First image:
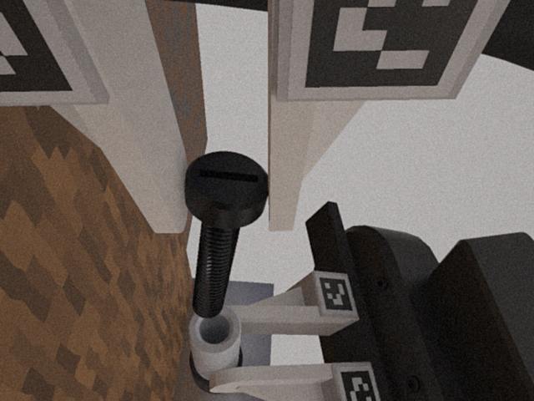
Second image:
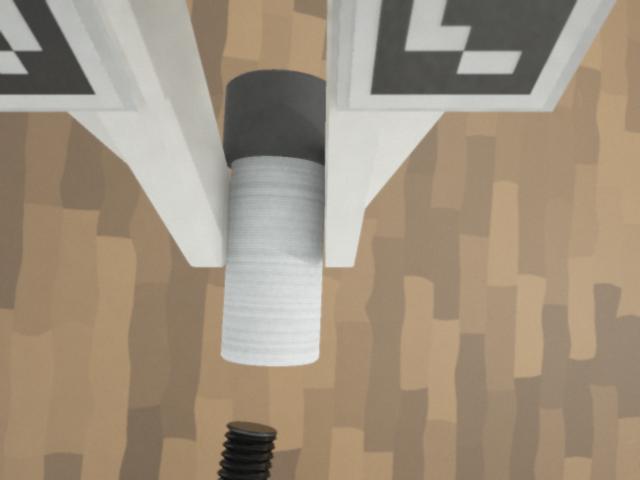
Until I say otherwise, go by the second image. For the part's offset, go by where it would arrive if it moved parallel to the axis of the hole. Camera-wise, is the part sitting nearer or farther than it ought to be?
farther

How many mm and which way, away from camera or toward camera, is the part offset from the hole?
2 mm away from the camera.

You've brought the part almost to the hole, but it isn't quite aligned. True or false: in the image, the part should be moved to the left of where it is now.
False

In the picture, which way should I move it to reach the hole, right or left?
right

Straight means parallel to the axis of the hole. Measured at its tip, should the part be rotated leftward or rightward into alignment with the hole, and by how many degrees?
Leftward, 8°

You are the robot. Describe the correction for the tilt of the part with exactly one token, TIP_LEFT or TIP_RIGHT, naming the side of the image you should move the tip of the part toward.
TIP_LEFT

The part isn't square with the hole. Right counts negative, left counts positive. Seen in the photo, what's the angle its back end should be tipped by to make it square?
-8°

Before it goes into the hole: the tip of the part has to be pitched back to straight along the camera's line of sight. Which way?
Toward the lens

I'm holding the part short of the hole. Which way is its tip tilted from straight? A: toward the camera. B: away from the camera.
B
